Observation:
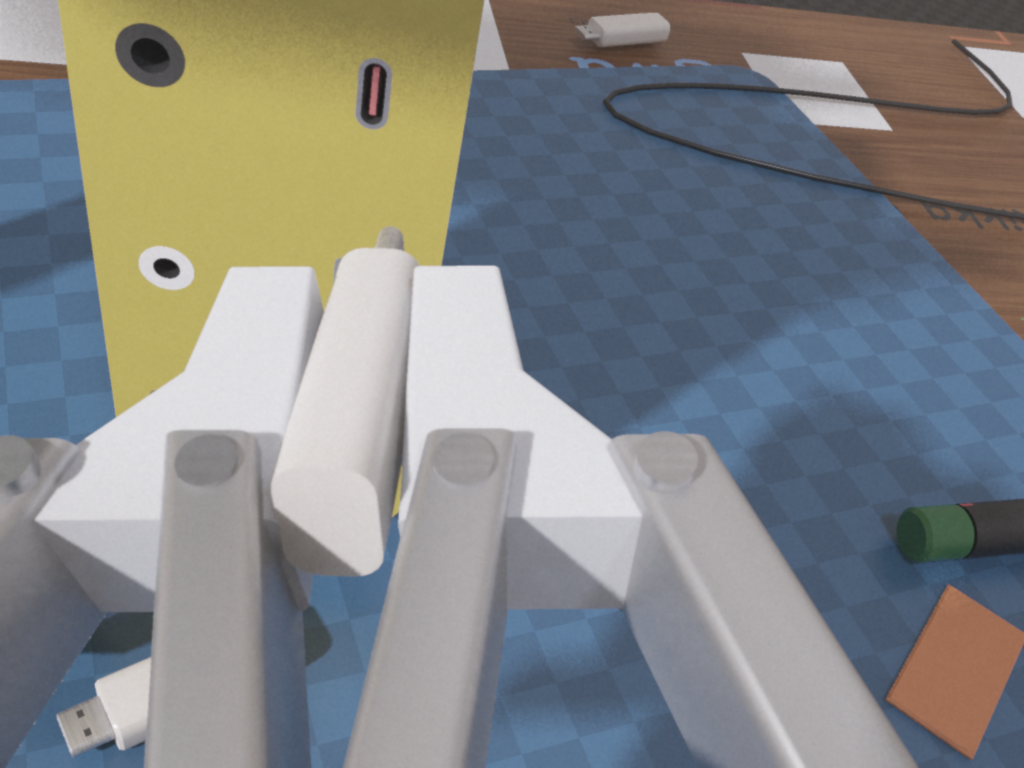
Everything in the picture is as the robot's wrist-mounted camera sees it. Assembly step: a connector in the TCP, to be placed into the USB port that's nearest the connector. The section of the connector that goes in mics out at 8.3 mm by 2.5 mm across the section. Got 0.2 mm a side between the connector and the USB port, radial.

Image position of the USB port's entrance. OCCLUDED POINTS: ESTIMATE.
(373, 94)
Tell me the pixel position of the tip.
(393, 260)
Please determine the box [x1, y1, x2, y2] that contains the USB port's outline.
[360, 62, 386, 124]
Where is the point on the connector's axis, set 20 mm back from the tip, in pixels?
(363, 381)
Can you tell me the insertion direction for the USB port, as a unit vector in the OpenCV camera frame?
[0.03, -0.70, 0.71]
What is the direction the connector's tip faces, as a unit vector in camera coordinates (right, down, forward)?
[0.04, -0.63, 0.78]
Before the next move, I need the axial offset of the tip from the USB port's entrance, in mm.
33.0
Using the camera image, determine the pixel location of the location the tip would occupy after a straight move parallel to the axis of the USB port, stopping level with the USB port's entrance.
(422, 99)
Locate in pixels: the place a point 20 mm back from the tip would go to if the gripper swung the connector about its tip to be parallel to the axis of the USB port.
(369, 398)
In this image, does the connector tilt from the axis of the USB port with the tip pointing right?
Yes
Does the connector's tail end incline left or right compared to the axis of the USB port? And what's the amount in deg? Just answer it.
2° left
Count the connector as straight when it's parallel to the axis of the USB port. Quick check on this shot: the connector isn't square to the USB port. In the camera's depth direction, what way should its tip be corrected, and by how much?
Toward the camera, 5°
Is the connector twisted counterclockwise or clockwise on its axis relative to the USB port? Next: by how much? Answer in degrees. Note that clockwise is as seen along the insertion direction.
10° counterclockwise
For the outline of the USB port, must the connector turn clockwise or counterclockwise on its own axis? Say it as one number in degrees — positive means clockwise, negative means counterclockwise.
10
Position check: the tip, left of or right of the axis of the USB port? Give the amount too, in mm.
6.0 mm right
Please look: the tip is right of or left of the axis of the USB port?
Right
